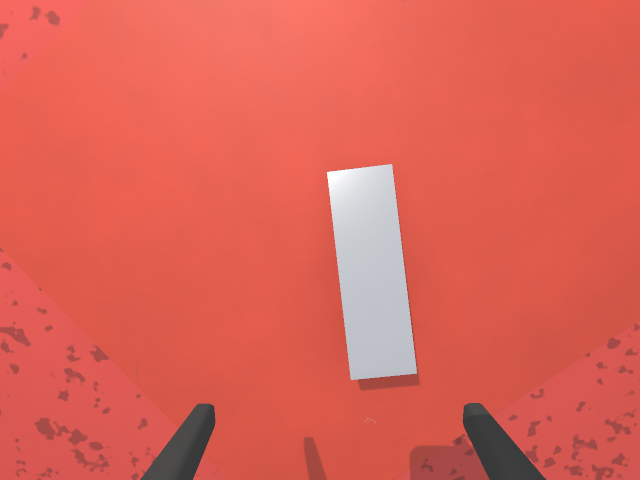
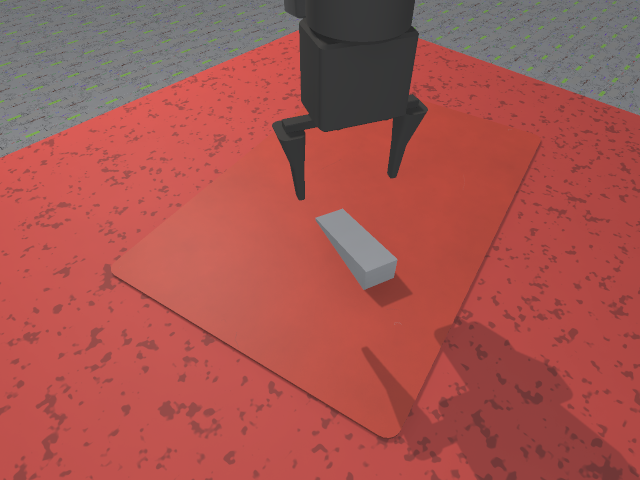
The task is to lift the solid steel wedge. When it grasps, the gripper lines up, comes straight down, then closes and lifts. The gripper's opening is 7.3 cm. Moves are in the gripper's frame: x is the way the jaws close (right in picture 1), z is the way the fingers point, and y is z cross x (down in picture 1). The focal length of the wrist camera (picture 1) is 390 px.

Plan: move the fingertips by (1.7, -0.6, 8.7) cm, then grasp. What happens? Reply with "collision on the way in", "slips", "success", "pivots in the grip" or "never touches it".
success
